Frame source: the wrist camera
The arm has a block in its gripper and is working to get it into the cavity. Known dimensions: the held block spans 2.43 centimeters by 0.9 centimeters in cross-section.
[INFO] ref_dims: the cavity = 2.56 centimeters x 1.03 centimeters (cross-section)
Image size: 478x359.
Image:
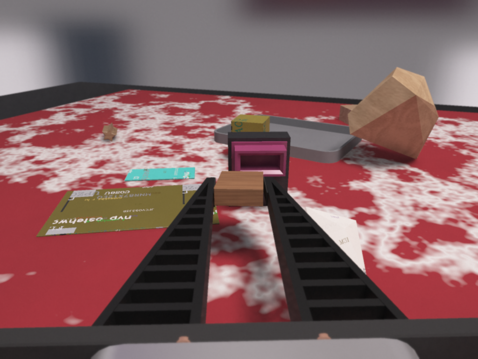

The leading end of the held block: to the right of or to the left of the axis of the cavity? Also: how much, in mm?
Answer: Left, 12.4 mm

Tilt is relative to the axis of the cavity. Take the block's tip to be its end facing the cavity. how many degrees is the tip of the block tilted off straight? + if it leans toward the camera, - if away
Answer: -8°

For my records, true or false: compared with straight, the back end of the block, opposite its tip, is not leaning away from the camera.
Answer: True

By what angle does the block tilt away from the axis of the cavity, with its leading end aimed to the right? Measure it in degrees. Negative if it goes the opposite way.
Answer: 4

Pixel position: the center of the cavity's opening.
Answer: (260, 163)

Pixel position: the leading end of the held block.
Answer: (242, 178)

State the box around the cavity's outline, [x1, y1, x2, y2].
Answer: [240, 156, 280, 171]

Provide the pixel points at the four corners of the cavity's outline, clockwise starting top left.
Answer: (240, 156), (280, 156), (280, 171), (240, 171)

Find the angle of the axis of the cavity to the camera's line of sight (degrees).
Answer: 21 deg

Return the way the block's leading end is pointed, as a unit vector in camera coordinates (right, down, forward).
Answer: [0.07, -0.27, 0.96]

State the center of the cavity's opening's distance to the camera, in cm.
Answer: 23.5 cm

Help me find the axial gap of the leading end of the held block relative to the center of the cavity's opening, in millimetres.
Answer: 20.7 mm

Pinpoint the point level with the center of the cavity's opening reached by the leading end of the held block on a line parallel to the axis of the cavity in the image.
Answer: (241, 166)
